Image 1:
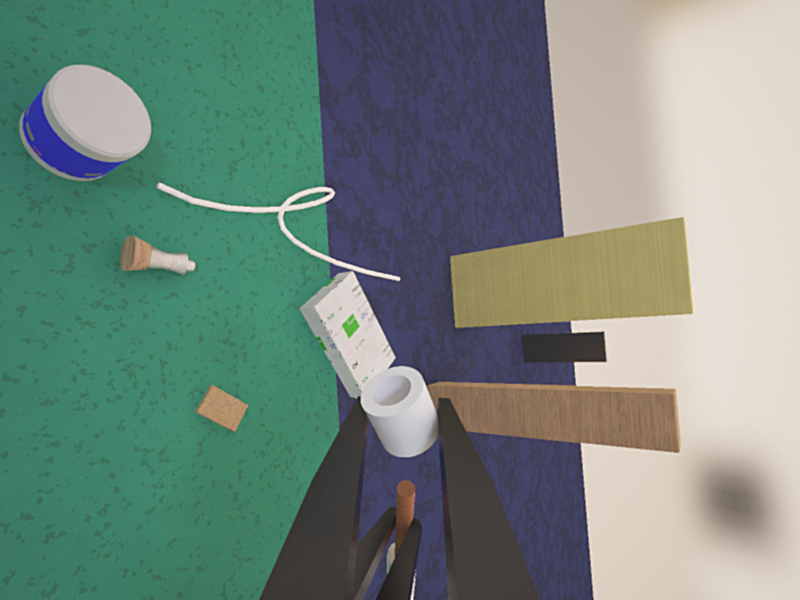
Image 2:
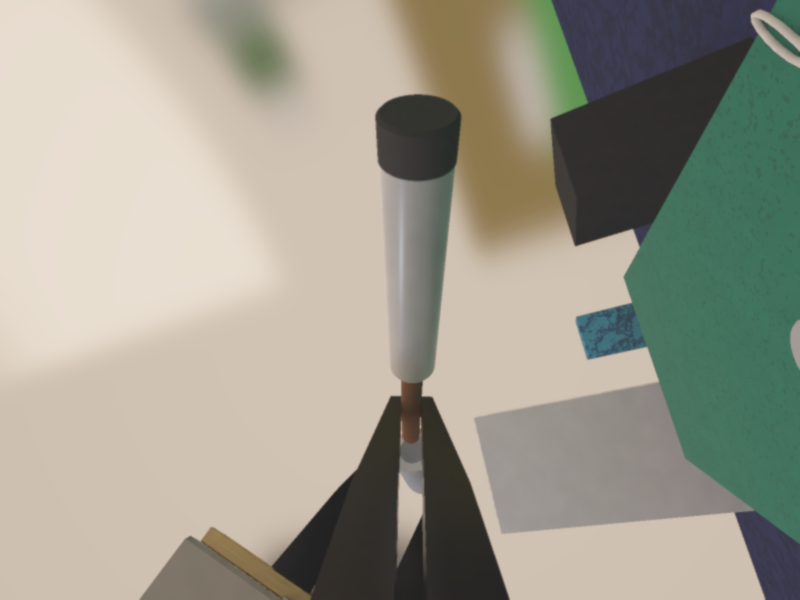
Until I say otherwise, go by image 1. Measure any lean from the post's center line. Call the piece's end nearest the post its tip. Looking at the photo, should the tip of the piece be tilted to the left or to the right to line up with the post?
To the left.
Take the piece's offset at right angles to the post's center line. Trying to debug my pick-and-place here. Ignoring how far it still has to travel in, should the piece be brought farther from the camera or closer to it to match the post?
Closer
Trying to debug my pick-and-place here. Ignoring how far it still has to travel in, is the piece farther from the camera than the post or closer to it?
Farther
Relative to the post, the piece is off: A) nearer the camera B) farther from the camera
B
